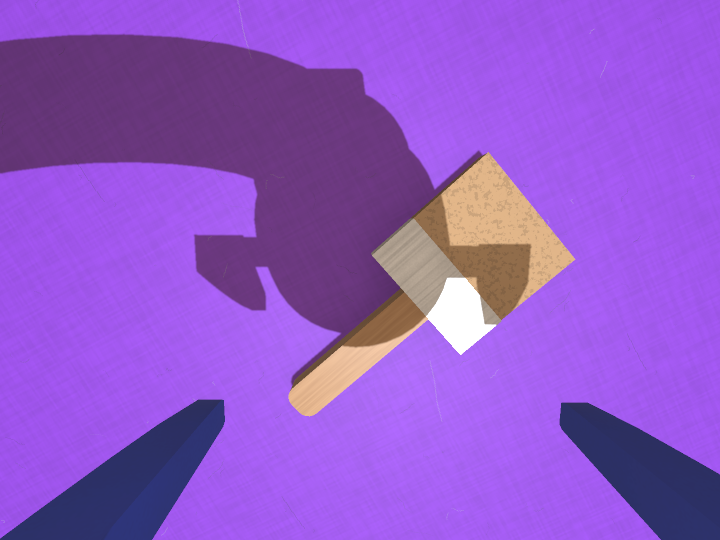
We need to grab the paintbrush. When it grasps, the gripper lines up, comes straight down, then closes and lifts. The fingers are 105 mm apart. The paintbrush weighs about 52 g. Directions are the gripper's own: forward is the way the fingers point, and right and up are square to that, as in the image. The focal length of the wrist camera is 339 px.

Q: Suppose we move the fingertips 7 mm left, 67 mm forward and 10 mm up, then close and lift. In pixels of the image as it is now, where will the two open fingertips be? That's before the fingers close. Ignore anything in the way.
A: (261, 319) and (470, 321)

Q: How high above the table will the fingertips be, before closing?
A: 7 mm

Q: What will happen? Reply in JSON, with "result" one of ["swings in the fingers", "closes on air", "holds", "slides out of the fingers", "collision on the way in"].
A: {"result": "collision on the way in"}
